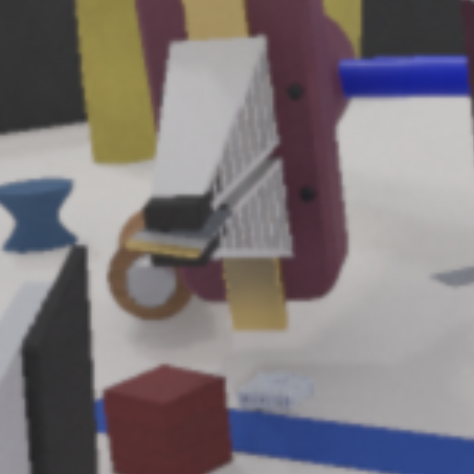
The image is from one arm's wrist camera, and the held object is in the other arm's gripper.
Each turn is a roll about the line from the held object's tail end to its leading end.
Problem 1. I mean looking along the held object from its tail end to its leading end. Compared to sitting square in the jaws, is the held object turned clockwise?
no

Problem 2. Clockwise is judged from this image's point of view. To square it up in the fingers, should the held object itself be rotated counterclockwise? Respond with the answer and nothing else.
yes

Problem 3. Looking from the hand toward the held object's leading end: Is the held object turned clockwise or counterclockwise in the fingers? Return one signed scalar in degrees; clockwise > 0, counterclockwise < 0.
-8.8
